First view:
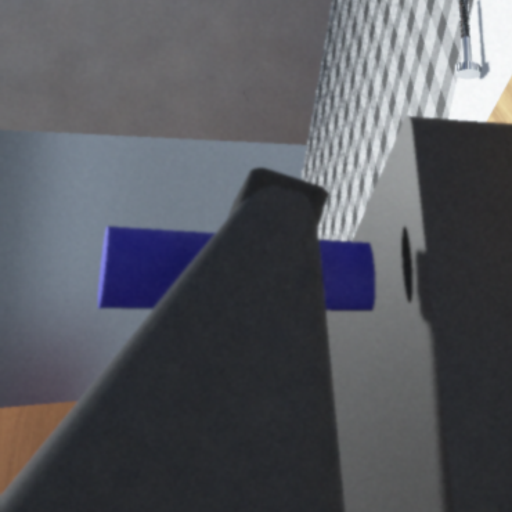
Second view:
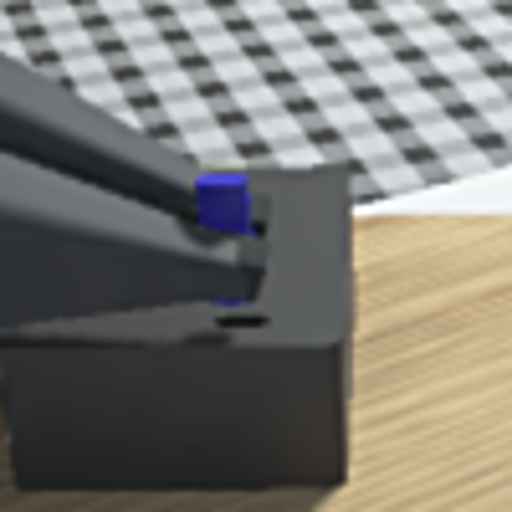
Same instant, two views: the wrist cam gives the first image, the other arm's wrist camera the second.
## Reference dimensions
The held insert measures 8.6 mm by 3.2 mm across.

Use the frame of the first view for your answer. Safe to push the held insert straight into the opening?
Not yet. Tilt the held insert's tail end 4° down in the image and 7° farther from the camera, pivoting on its tip. Move the held insert 1.3 mm up in the image and 0.6 mm farther from the camera. Then slide it straight in.

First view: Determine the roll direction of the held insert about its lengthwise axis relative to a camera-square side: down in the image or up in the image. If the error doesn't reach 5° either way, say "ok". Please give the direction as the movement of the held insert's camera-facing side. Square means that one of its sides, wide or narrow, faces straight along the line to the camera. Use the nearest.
up
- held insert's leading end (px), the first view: (370, 276)
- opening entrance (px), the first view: (407, 263)
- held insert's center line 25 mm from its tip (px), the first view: (104, 266)
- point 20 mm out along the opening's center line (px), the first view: (210, 268)
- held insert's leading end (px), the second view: (232, 300)
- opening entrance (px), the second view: (242, 321)
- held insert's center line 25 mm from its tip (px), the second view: (221, 179)
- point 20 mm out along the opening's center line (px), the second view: (234, 218)
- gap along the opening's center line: 4.2 mm
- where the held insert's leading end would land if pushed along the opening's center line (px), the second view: (233, 321)
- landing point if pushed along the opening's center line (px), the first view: (408, 275)
